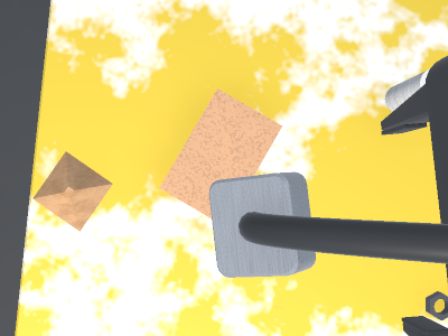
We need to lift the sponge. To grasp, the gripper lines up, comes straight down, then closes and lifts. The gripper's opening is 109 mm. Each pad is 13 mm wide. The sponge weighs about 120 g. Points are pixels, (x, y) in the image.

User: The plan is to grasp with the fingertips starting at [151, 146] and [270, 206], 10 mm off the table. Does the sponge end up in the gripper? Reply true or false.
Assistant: true
